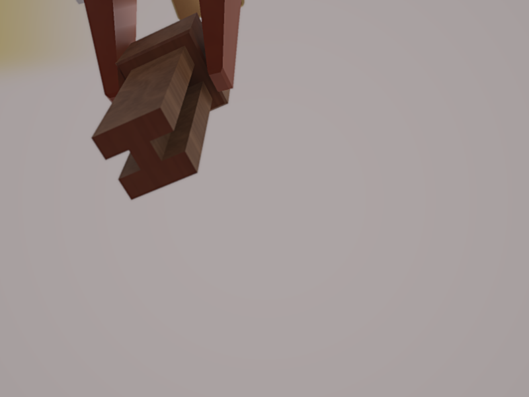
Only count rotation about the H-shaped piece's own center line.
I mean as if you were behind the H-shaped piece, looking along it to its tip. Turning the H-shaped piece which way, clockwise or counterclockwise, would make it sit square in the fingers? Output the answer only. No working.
Counterclockwise
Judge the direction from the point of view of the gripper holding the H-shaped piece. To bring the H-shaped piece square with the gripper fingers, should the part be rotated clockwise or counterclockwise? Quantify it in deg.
10° counterclockwise
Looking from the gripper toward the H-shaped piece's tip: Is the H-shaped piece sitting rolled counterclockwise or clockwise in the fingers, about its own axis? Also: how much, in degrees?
10° clockwise
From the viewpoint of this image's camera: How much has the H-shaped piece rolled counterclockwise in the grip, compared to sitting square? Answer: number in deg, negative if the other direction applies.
+10
